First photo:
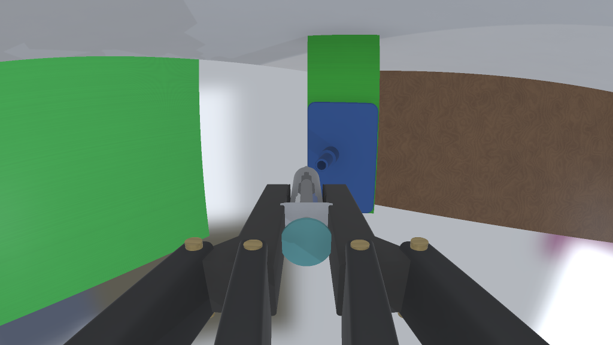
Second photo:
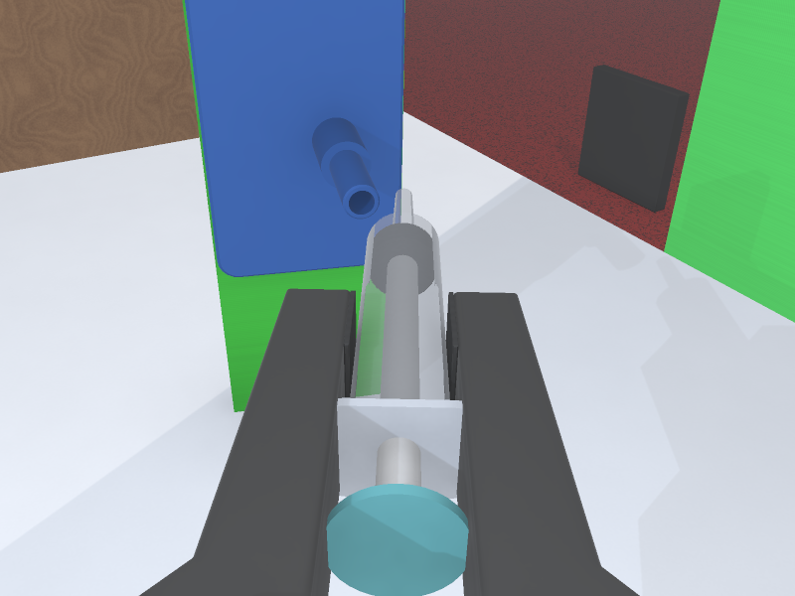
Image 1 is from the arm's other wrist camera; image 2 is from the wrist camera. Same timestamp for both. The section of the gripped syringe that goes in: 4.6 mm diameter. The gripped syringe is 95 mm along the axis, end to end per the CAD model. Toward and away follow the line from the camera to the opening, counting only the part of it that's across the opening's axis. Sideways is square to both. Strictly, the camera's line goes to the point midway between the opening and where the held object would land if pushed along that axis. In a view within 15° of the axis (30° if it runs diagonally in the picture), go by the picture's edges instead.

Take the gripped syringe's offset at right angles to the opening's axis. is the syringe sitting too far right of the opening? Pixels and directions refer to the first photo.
no
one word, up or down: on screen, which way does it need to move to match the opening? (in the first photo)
up
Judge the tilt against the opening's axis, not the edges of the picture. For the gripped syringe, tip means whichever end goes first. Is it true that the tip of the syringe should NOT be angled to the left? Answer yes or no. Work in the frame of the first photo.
yes
